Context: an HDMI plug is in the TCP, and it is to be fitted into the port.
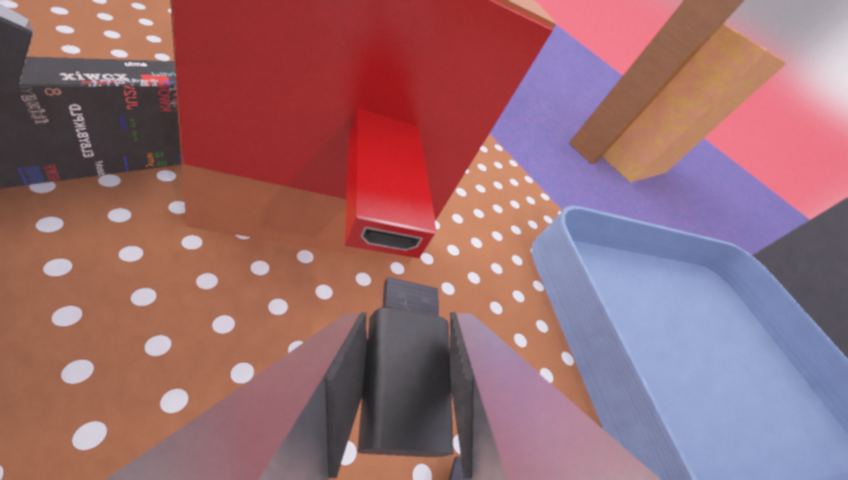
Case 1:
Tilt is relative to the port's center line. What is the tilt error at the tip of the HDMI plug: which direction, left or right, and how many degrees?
Right, 6°
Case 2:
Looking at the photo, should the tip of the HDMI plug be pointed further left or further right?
It should be pointed further left.
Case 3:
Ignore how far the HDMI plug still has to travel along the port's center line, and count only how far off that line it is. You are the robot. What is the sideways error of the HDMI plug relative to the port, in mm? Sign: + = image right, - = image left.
+4.0 mm
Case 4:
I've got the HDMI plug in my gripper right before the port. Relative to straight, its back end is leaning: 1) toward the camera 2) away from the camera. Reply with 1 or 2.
2
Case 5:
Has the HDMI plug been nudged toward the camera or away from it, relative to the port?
Away from it
